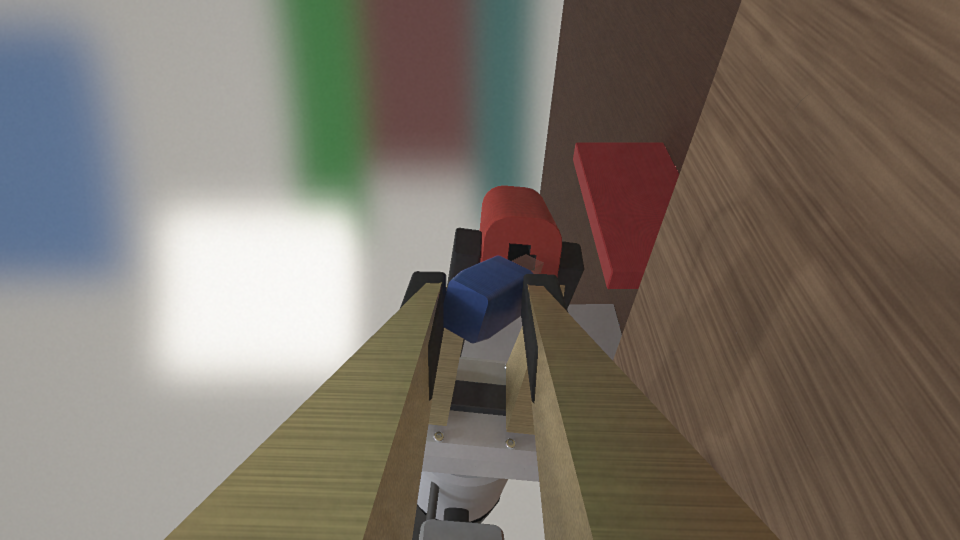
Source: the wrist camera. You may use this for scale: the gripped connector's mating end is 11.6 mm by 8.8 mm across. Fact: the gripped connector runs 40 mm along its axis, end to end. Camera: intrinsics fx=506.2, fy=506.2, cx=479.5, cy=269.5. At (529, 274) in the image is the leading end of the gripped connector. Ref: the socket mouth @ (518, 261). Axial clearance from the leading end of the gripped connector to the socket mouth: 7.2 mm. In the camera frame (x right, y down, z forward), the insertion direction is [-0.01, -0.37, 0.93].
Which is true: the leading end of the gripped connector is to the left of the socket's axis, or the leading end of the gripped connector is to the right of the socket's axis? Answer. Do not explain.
Right

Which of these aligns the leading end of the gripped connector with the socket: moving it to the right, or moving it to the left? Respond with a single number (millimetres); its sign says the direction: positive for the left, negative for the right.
+2.7

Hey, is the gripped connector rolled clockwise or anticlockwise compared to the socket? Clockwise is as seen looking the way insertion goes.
Clockwise

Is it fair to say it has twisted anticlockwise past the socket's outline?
No

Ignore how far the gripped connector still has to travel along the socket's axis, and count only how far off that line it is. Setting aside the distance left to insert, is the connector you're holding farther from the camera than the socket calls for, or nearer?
Farther

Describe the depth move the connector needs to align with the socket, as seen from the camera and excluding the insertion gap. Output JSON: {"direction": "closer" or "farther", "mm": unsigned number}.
{"direction": "closer", "mm": 2.5}

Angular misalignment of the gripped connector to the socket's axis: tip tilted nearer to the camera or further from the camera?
Further

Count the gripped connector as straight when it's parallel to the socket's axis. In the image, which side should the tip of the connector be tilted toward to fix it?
Left

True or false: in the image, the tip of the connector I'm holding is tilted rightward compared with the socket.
True
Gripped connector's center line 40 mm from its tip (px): (463, 311)
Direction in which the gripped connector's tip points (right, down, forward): [0.50, -0.23, 0.83]
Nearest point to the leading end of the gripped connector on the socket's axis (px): (519, 269)
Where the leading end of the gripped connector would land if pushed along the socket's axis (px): (527, 266)
